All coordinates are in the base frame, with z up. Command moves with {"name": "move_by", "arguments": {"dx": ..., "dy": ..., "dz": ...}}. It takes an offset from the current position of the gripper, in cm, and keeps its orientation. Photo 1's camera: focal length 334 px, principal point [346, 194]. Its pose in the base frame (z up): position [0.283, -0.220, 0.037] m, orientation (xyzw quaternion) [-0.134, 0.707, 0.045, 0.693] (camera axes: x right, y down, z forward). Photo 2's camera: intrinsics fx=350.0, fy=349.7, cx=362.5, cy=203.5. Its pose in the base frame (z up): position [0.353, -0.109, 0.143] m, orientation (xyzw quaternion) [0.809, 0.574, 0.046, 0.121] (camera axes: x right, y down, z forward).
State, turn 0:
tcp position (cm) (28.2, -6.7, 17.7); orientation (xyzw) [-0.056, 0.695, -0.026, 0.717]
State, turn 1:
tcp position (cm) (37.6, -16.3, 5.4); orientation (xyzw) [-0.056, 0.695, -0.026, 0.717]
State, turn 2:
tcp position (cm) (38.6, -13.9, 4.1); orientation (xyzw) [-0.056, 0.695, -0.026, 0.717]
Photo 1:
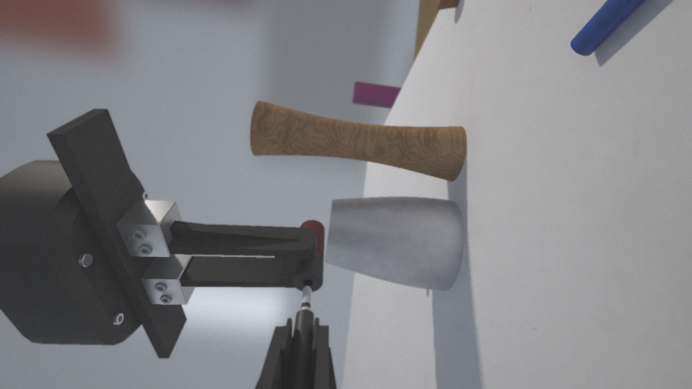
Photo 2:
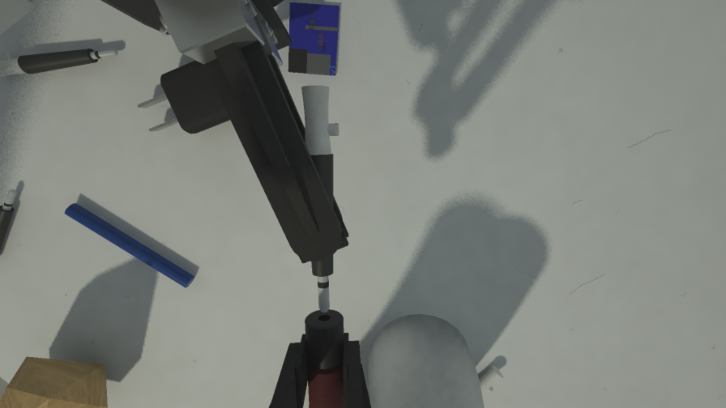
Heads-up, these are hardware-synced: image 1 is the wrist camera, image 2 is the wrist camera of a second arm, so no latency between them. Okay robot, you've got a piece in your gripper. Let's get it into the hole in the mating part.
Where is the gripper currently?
(38.6, -13.9, 4.1)
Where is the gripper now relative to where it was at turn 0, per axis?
(10.4, -7.2, -13.6)
